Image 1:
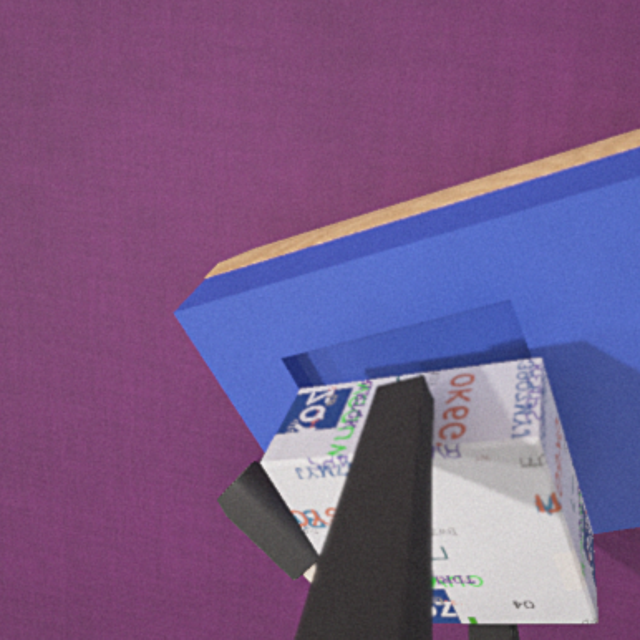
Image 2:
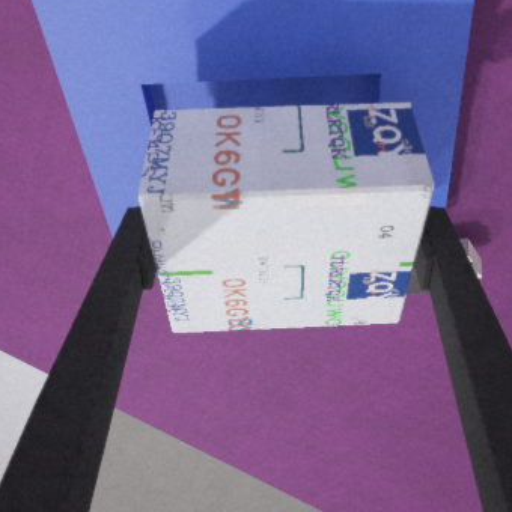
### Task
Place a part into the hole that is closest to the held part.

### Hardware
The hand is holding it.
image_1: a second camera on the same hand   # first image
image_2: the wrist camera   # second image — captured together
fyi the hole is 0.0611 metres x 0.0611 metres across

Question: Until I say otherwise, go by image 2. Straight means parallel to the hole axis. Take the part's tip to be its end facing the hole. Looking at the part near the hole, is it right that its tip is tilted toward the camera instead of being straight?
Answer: Yes

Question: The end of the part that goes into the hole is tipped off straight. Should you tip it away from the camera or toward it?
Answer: away

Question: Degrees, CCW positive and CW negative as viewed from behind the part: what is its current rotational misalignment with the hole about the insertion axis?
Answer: -3.2°

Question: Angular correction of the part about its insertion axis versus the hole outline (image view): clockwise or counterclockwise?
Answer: counterclockwise

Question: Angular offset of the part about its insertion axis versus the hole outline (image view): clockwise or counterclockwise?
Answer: clockwise

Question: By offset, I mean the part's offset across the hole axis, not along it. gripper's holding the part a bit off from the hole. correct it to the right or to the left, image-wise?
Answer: to the left

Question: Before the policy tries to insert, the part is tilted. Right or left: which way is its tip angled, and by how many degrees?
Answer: Left, 2.2 degrees

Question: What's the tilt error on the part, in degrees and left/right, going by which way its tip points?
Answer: 2.2° left

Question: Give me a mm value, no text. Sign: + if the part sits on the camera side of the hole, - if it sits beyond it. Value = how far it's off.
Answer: 4.6
